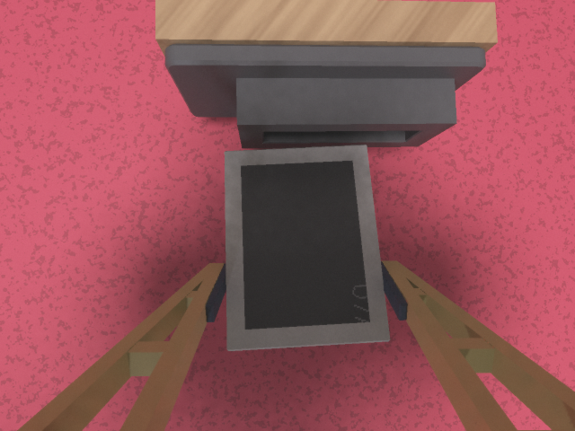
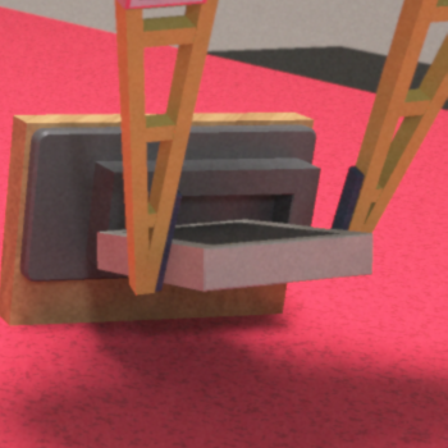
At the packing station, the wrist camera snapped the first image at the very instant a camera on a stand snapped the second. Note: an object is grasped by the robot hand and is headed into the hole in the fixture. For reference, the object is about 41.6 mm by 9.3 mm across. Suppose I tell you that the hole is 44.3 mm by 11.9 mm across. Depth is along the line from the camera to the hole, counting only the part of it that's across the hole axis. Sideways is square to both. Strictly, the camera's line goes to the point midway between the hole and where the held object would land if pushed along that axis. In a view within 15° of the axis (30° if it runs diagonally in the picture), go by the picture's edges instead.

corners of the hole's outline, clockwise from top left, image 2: x=136, y=198, x=293, y=194, x=286, y=239, x=131, y=243
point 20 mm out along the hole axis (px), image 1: x=341, y=205
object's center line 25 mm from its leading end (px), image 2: x=221, y=251
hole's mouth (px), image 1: x=339, y=137

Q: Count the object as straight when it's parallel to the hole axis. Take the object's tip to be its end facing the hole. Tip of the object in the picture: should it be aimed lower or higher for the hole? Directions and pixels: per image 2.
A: higher

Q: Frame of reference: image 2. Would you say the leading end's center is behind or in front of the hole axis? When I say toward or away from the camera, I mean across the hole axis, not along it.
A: in front
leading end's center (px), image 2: x=171, y=243
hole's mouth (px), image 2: x=212, y=219

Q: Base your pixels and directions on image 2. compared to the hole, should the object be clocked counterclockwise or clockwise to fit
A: clockwise

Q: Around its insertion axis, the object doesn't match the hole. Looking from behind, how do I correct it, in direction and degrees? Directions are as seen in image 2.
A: Clockwise by 3°
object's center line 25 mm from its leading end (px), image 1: x=300, y=234

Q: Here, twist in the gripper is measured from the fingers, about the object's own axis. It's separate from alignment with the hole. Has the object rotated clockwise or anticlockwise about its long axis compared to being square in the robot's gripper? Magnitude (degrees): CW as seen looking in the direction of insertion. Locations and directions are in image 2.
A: 2 degrees clockwise
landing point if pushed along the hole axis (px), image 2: x=165, y=240

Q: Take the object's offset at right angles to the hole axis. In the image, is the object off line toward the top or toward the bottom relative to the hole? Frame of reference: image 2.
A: Toward the bottom
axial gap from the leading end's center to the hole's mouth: 4 mm
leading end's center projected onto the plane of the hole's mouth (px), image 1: x=294, y=142
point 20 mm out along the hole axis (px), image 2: x=250, y=240
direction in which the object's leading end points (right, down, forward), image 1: [-0.06, -0.96, 0.26]
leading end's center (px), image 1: x=295, y=153

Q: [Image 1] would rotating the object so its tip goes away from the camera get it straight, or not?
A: no

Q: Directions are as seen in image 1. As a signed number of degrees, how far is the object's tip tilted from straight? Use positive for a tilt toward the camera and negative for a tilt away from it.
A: -11°
